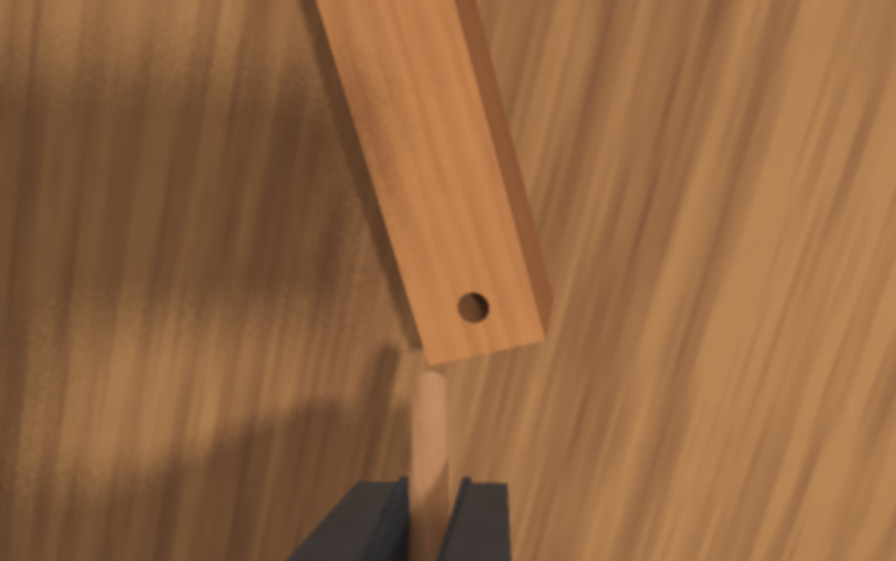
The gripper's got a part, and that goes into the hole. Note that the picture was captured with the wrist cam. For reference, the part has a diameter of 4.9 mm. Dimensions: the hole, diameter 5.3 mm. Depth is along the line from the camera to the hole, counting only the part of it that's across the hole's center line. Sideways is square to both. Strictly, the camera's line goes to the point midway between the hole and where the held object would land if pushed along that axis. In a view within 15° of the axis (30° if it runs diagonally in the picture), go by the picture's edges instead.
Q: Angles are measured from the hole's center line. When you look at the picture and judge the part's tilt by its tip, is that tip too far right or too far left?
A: The tip is too far left.

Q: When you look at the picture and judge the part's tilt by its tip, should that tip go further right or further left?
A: The tip should go further right.

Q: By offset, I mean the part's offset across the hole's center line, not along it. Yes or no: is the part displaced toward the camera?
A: No

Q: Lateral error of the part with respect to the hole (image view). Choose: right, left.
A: Left

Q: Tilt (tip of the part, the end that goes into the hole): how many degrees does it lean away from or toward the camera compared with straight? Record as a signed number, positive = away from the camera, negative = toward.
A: -10°
